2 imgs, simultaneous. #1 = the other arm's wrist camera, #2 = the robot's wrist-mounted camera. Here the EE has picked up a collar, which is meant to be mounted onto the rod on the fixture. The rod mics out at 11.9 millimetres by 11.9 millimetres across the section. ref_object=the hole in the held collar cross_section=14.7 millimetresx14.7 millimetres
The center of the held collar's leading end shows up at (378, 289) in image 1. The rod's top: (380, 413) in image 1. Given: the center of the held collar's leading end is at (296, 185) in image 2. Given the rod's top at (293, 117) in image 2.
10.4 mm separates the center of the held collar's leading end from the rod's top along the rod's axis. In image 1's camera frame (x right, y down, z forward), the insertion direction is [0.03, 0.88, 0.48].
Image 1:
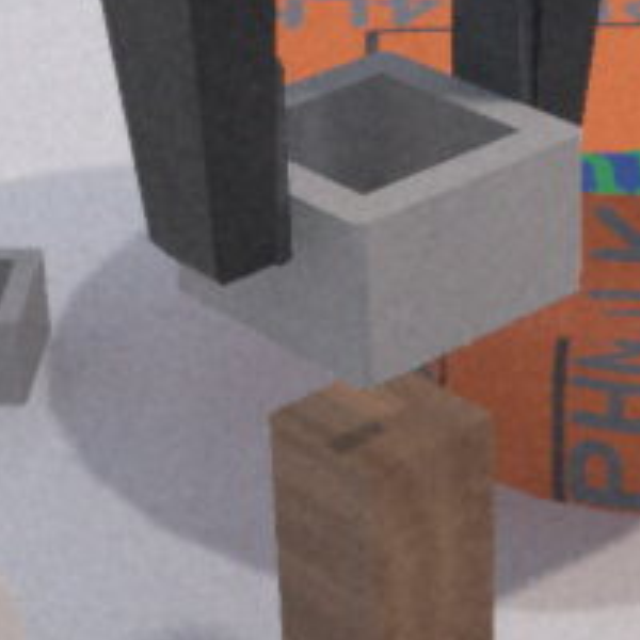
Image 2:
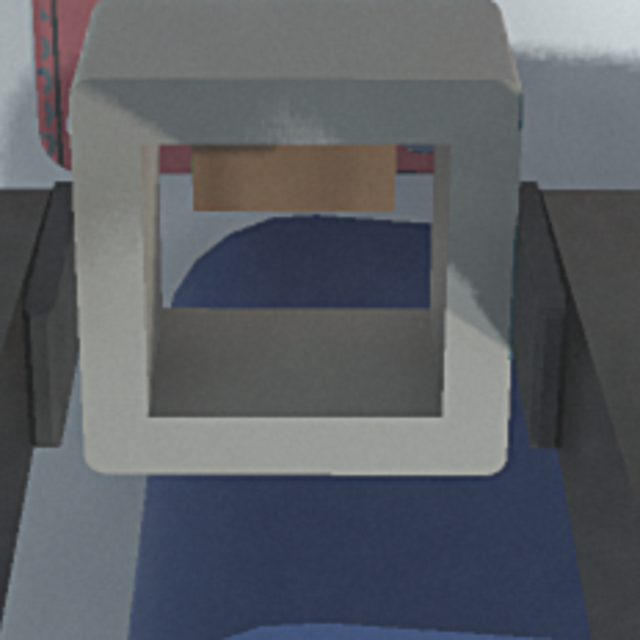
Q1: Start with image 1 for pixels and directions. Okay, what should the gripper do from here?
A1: It's lined up and straight, so guide it straight on.
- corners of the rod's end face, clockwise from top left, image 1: (268, 413), (387, 358), (493, 414), (374, 474)
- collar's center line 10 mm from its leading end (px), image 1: (374, 164)
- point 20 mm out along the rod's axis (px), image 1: (373, 170)
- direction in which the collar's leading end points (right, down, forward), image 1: [0.03, 0.88, 0.48]
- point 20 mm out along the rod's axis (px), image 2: (293, 260)
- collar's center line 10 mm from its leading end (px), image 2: (295, 262)
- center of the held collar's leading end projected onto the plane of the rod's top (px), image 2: (296, 116)
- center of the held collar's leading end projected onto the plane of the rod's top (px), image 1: (382, 412)
